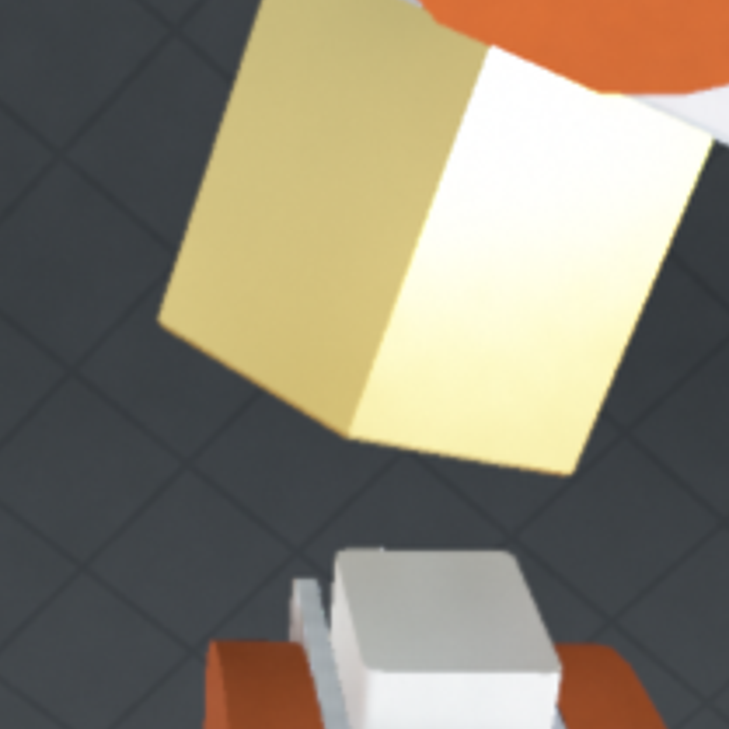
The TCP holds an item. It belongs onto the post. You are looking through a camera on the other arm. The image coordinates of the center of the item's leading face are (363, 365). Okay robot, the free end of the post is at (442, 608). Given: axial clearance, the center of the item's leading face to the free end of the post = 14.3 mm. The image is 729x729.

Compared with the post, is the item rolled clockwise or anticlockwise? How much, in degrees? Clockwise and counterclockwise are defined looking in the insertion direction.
Clockwise, 16°
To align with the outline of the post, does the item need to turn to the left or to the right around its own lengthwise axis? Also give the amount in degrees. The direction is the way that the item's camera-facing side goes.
Right, 16°
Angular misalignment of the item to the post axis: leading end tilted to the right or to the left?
Left
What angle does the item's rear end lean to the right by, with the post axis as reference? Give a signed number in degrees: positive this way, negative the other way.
+14
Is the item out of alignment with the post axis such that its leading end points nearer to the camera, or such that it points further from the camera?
Nearer
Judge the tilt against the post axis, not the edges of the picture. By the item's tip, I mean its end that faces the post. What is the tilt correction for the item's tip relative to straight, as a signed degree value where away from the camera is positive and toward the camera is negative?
+13°
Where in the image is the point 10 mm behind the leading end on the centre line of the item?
(436, 168)
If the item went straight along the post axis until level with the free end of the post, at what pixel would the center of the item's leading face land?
(344, 608)
